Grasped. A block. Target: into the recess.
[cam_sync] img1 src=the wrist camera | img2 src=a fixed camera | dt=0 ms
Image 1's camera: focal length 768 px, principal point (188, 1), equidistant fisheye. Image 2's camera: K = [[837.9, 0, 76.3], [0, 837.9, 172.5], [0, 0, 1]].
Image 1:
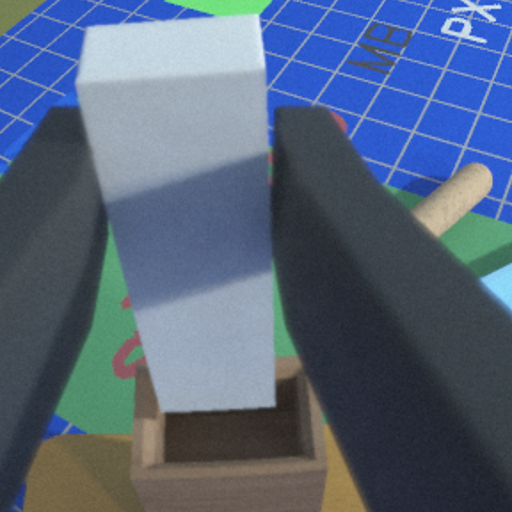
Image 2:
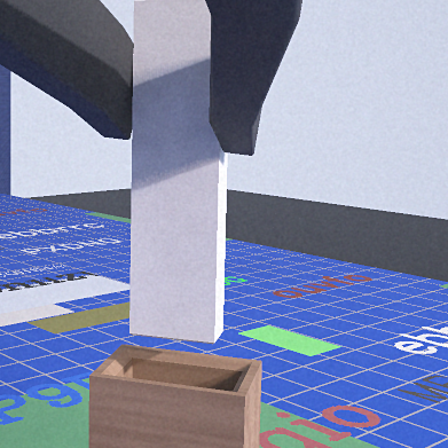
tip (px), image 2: (176, 334)

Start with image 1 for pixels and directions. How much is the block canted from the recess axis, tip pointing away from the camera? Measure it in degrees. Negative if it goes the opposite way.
0
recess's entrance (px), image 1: (227, 416)

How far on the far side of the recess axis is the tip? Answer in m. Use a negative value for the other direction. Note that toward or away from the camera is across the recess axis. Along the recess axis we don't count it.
+0.0030

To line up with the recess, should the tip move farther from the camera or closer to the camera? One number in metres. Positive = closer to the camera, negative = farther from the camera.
+0.0030

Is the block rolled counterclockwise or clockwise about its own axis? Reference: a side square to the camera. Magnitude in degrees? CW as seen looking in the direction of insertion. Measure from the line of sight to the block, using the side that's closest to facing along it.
6 deg clockwise
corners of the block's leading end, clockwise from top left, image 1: (165, 367), (269, 361), (272, 405), (164, 410)
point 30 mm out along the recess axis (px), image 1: (217, 338)
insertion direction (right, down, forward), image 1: [0.09, 0.83, 0.55]
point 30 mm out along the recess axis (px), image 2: (180, 244)
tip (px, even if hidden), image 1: (217, 386)

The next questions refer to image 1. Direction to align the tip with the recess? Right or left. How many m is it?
0.0010 m right

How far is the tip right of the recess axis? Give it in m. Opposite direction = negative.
-0.0010
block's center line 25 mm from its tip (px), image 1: (207, 316)
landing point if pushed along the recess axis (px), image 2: (175, 363)
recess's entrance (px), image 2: (178, 367)
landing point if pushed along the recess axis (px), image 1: (220, 403)
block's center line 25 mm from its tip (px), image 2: (178, 232)

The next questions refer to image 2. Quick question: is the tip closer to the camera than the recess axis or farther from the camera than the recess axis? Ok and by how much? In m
0.0031 m farther
